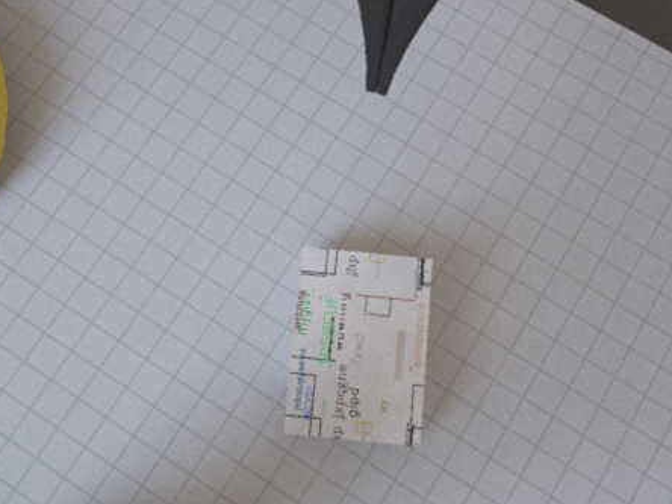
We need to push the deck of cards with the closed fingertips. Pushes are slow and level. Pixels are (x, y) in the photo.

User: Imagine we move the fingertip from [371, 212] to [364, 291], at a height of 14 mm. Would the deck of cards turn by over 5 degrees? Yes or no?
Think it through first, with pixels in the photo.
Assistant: In the photo, it goes mostly down.
The center of mass is at [358, 345].
The push's line passes through the center of mass.
Pushing down, through the center of mass, slides it with almost no turn.
Answer: No
